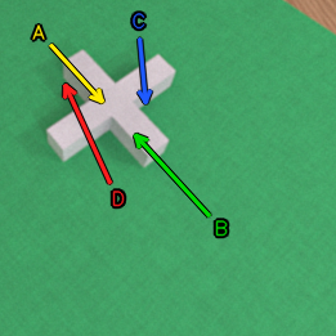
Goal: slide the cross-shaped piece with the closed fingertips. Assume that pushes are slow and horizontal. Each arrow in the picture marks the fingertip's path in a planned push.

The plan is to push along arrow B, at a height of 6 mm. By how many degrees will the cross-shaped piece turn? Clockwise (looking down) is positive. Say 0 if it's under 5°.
0
